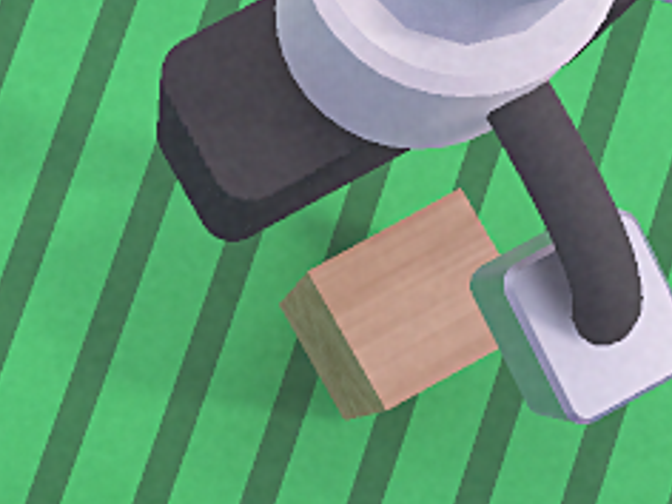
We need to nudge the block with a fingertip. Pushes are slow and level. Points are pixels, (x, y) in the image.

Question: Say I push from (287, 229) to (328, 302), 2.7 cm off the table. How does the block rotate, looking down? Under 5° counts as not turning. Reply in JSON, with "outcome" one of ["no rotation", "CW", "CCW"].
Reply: {"outcome": "CCW"}
